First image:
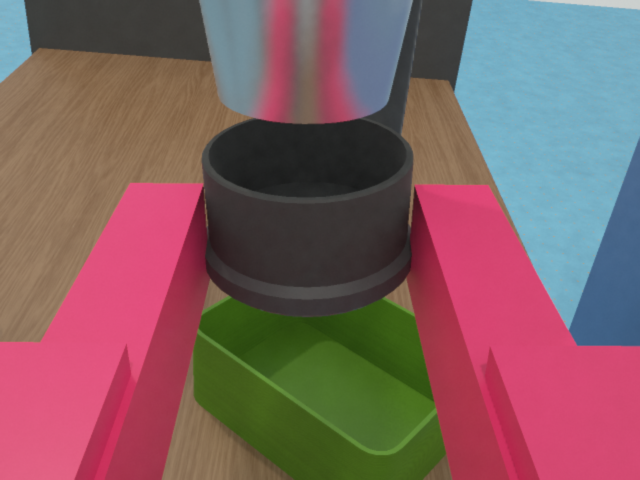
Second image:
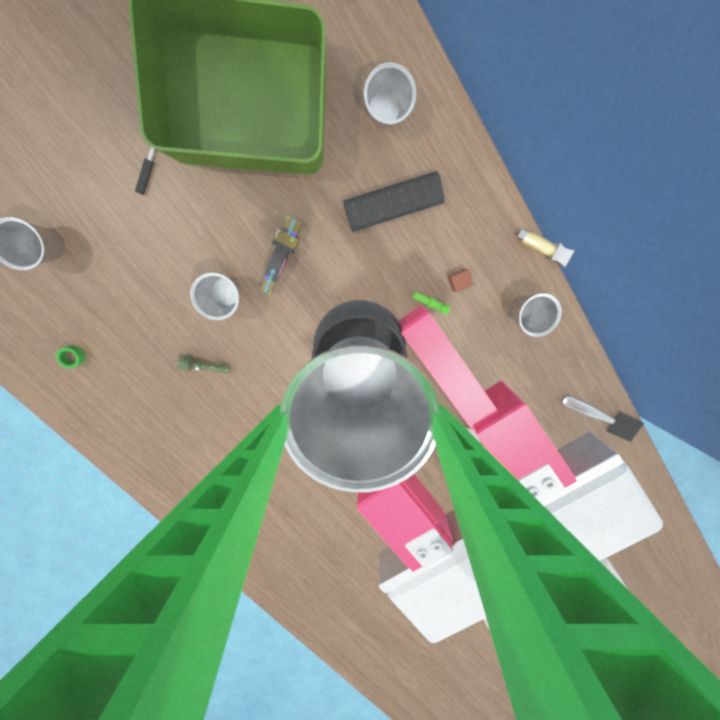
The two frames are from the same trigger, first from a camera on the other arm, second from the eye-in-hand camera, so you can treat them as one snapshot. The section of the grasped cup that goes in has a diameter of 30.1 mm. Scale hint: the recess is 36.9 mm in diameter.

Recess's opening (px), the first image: (307, 150)
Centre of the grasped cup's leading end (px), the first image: (303, 93)
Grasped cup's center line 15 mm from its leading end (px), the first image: (305, 5)
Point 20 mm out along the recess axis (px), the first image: (306, 43)
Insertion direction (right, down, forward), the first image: [0.01, 0.85, 0.53]
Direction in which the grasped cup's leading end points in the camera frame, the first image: [-0.02, 0.86, 0.50]
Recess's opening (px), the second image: (359, 361)
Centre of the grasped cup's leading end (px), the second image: (359, 374)
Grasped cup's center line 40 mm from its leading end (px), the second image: (359, 422)
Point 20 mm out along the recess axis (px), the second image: (359, 381)
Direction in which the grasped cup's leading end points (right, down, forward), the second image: [0.00, -0.30, 0.96]
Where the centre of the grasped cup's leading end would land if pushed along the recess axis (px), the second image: (359, 364)
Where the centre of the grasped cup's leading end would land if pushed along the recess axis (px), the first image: (304, 152)
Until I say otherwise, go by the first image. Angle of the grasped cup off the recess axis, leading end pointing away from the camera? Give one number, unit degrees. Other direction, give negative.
-2
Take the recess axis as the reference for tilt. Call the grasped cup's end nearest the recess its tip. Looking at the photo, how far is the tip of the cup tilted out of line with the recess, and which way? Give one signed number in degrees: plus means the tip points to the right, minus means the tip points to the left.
-2°
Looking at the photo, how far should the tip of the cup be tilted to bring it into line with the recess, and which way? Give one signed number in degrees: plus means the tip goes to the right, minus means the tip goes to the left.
2°
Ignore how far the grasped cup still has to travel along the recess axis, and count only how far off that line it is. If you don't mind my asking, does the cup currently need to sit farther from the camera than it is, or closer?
farther
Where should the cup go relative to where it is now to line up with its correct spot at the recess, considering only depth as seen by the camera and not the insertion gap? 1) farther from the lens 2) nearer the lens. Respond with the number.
1
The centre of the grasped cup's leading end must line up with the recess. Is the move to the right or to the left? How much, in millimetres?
Right, 0.6 mm
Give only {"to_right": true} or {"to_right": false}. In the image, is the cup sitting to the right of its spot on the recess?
{"to_right": false}
